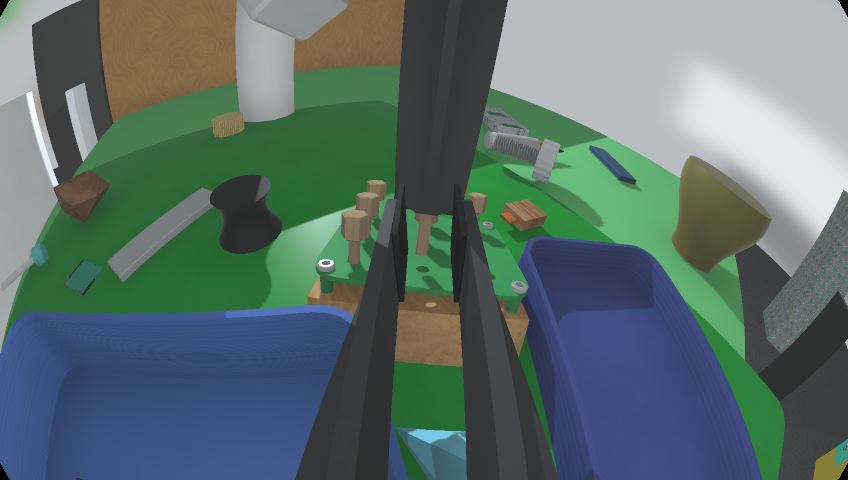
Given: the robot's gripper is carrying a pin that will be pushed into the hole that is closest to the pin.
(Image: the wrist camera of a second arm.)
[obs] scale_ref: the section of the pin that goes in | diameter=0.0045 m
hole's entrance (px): (422, 269)
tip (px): (421, 253)
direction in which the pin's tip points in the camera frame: [-0.12, 0.89, 0.44]
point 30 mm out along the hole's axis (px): (433, 193)
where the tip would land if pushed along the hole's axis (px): (419, 268)
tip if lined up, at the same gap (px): (424, 253)
